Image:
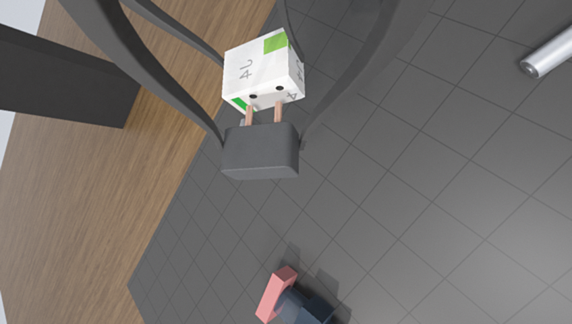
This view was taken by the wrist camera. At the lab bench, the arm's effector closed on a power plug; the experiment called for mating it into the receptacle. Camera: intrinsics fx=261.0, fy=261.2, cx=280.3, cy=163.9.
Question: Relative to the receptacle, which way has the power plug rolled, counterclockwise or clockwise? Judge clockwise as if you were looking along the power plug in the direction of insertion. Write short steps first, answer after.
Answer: Across its tip, its midline runs from [246, 106] to [281, 101]
Matched to the receptacle, that would run from [248, 108] to [280, 100]
So it's rolled about 10° clockwise
Answer: Clockwise
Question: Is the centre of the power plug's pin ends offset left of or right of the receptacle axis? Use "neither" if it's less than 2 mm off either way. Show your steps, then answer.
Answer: Tip at [263, 104], receptacle at [266, 92]
Gap along the axis ≈ 7.4 mm
Pushed straight in, it lands at [264, 93]
Its miss has a component of 2.0 px left
Scale that way ≈ 1.61 px/mm
Offset = 2.0 / 1.61 = 1.2 mm
Answer: neither
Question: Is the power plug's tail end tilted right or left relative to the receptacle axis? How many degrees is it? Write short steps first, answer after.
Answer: Tip at [263, 104]
30 mm back along its center line: [261, 150]
If it were straight, that would be at [263, 149]
The difference has a component of 2.0 px left
At about 1.72 px/mm, that's 2.0 / 1.72 = 1.2 mm
Its tail end leans asin(1.2 / 30) = 2° that way, so its tip points right
Answer: Left, 2°
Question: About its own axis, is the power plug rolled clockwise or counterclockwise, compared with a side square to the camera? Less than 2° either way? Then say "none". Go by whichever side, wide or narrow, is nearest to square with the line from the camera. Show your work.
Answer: Across its tip, its midline runs from [246, 106] to [281, 101]
Square to the camera, that would run from [245, 102] to [282, 105]
So it's rolled about 23° counterclockwise
Answer: Counterclockwise
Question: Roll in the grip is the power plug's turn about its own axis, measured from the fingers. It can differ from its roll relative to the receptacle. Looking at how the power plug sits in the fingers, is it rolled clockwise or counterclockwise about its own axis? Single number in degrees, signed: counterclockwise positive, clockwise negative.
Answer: 21
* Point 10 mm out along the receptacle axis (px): [266, 106]
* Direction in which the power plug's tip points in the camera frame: [0.03, -0.96, 0.29]
